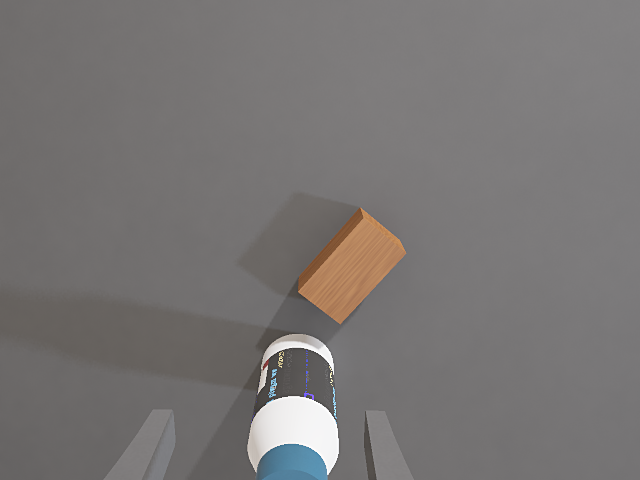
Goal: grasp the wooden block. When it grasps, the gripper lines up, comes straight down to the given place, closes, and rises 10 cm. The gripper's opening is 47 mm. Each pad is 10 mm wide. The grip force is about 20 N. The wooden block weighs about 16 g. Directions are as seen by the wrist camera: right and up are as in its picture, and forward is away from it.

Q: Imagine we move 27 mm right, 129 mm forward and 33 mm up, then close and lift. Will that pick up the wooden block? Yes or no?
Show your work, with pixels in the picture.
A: Open fingertips: (301, 267) and (398, 267)
Their height above the table: 13 mm
Way in: clear.
The fingers overlap it by 7 mm from their tips.
Width at the pads: 42 mm
Once gripped, the pads press on it about 10° from head-on.
Weight: about 16 g
Center of mass: (350, 265), 0 mm horizontally from the middle of where it's gripped
The pads can hold that.
Answer: Yes

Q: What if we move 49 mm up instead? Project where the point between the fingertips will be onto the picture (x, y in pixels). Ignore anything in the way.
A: (269, 226)

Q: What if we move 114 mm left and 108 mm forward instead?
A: (37, 343)
